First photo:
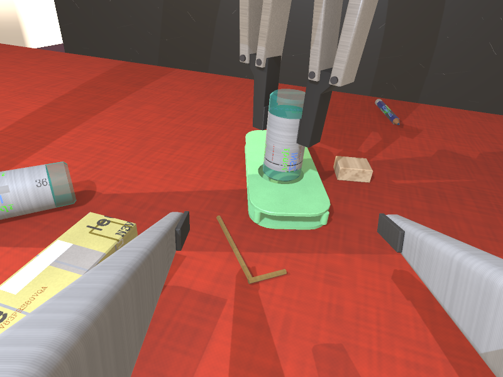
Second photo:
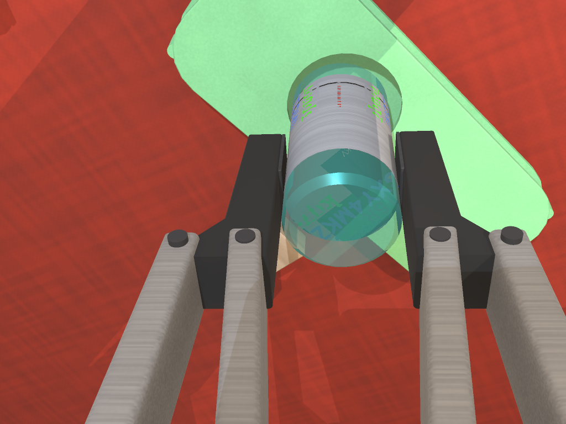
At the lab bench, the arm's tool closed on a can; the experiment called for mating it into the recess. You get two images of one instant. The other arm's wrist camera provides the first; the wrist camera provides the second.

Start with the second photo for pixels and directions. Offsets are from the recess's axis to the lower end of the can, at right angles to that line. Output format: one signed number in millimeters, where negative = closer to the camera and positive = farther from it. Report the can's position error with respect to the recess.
-1
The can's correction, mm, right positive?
1 mm
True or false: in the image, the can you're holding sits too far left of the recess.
True
